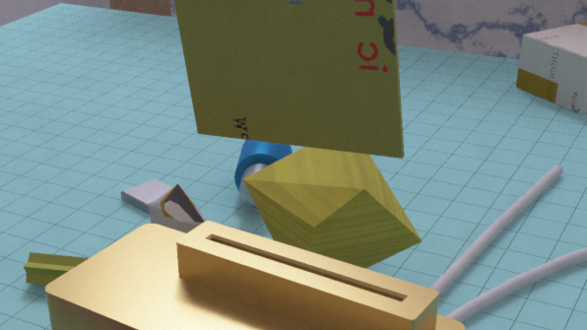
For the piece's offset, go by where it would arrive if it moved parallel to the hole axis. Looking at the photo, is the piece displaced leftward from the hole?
Yes

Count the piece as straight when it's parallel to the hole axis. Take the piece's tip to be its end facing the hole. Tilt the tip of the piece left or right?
Left

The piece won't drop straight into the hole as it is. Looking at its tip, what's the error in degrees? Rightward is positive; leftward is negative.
+6.9°

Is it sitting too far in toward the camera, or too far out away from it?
Too far in toward the camera
